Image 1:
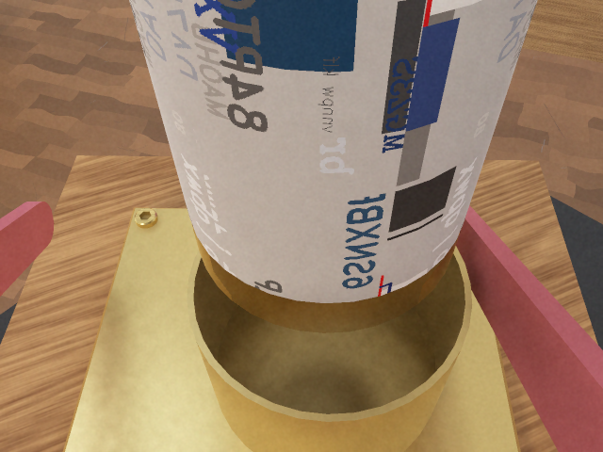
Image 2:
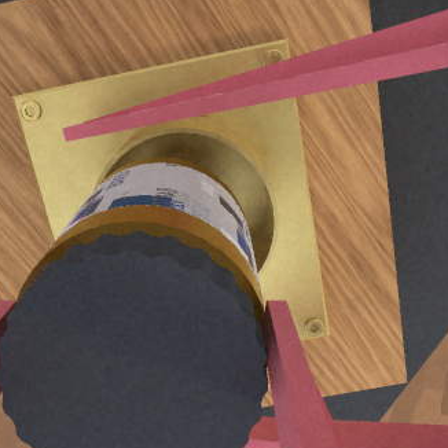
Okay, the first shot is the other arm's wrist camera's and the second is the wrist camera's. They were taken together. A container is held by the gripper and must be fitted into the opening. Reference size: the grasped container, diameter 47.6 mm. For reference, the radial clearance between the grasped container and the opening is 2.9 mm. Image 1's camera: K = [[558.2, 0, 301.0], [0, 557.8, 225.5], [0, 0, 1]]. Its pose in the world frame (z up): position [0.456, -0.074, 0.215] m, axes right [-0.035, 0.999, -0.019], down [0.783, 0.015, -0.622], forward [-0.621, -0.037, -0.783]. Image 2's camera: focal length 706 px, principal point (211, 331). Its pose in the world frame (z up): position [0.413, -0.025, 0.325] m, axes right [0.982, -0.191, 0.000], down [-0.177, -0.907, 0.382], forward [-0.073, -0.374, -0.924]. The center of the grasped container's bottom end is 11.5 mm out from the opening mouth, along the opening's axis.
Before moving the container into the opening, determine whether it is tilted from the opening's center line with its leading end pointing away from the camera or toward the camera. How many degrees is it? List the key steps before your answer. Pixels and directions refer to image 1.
If it were straight, the container would be seen about 39° from end-on
It's seen about 39° from end-on
Its tail end leans 39 - 39 = 0°
Answer: 0°
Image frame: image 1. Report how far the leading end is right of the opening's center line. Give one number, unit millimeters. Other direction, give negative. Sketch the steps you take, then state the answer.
Leading end at (325, 224), opening at (328, 280)
Gap along the axis ≈ 11.5 mm
Pushed straight in, it lands at (324, 259)
Its miss has a component of 4.6 px left
Scale that way ≈ 4.97 px/mm
Offset = 4.6 / 4.97 = 0.9 mm
Answer: -0.9
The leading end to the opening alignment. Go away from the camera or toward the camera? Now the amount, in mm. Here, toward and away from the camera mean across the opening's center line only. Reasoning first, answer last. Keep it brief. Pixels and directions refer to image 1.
Image 1: leading end at (325, 224), opening at (328, 280)
Image 2: leading end at (164, 242), opening at (183, 225)
Let g be the gap along the axis, d the offset away from image 1's camera, and s the offset to the right in image 1
s ≈ -0.9 mm
In image 1 it looks 10.6 mm out along the axis: 0.54 g + 0.84 d + 0.01 s = 10.6
In image 2 it looks -4.6 mm across the axis (right is positive): -0.94 d - 0.33 s = -4.6
Solving: g = 11.5 mm, d = 5.2 mm
Answer: toward, 5.2 mm
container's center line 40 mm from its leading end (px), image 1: (329, 35)
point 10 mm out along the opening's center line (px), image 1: (329, 251)
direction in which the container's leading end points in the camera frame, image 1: [0.02, 0.62, 0.78]
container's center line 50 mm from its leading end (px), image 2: (150, 304)
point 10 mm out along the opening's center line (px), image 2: (182, 234)
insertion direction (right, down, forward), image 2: [0.00, -0.38, 0.92]
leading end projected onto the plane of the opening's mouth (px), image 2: (167, 232)
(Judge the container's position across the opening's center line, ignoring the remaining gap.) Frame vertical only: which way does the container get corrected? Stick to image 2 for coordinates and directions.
Toward the top
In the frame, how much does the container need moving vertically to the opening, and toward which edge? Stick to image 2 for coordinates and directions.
1.8 mm, toward the top edge
